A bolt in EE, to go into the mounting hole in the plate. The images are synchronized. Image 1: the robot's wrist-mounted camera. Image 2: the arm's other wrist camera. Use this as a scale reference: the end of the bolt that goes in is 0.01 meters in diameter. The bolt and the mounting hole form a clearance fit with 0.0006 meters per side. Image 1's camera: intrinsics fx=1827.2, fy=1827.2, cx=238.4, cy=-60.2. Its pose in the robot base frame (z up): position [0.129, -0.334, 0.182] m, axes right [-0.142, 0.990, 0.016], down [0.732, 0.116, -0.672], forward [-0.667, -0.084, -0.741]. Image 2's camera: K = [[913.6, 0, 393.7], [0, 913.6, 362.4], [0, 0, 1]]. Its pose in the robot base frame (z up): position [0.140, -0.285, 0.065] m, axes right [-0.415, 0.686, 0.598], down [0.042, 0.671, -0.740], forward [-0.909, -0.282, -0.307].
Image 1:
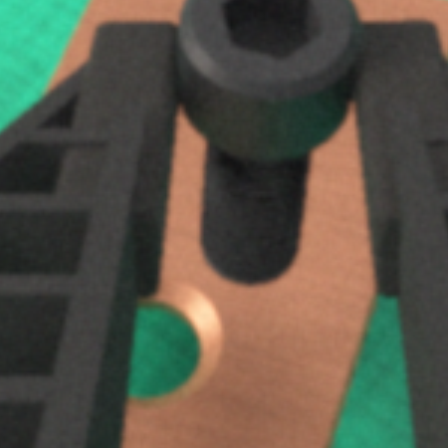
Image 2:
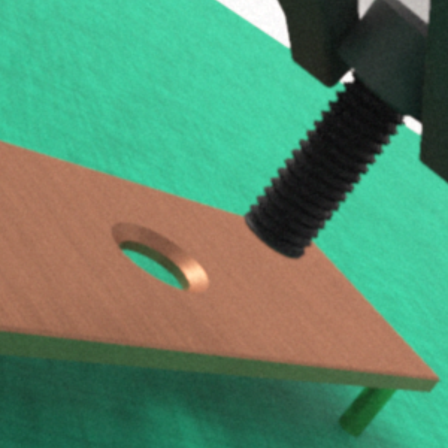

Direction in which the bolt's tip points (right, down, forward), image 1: [-0.05, 0.67, 0.74]
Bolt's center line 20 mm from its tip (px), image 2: x=360, y=121
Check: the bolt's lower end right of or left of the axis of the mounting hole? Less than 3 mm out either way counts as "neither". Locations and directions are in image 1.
Right
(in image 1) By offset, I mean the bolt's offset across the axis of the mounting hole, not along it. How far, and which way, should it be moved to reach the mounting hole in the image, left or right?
10.2 mm left
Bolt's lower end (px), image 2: x=272, y=237
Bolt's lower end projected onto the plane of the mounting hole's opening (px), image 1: x=247, y=307
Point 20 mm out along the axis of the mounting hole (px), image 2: x=239, y=140
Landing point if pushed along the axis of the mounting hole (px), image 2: x=226, y=301
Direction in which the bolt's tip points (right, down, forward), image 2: [-0.62, 0.72, 0.31]
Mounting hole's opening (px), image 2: x=161, y=256
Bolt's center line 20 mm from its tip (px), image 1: x=261, y=123
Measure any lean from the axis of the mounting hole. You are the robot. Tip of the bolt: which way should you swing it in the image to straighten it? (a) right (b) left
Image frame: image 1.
a
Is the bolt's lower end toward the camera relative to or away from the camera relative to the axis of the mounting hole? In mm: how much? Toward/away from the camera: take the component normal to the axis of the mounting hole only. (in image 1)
3.6 mm away
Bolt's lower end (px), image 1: x=249, y=245
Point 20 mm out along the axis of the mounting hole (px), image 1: x=142, y=230
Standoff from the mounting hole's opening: 11.7 mm
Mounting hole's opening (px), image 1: x=146, y=339
